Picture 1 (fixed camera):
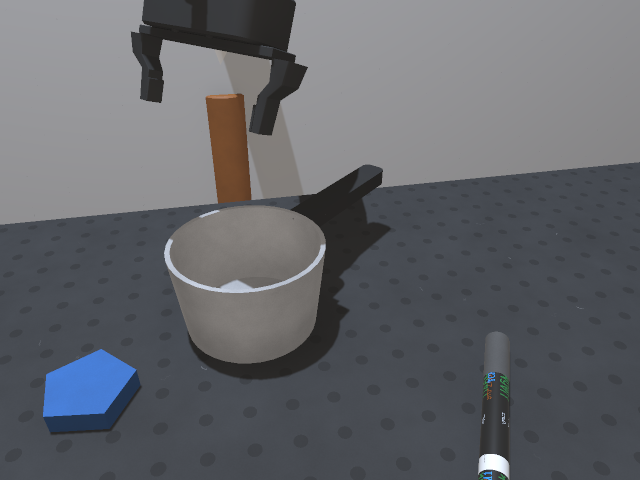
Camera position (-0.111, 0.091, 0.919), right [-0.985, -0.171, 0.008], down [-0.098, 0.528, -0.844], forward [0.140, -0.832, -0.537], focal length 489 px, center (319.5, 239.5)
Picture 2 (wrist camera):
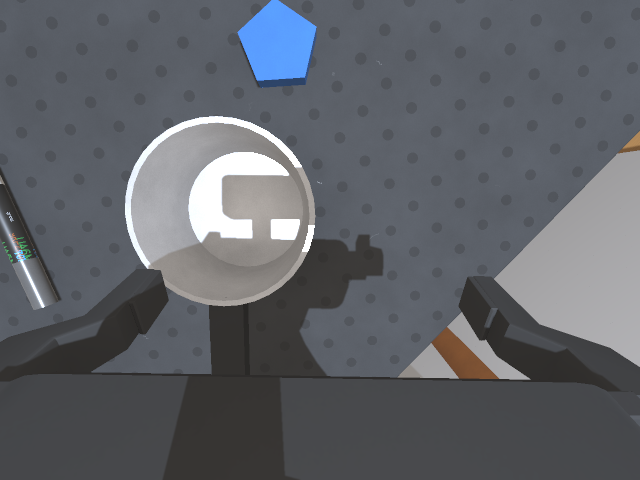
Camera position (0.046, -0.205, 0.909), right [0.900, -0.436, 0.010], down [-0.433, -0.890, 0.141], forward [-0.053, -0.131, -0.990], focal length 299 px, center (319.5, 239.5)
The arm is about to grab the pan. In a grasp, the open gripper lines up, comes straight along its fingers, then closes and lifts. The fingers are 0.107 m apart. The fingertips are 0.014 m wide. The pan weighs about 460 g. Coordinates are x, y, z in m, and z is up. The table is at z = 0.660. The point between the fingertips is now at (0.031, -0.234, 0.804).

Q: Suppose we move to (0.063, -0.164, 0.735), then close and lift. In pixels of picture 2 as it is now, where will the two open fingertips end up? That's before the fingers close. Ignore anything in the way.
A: (214, 112) and (407, 118)

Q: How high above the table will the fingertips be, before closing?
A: 0.075 m

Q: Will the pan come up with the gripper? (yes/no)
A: no
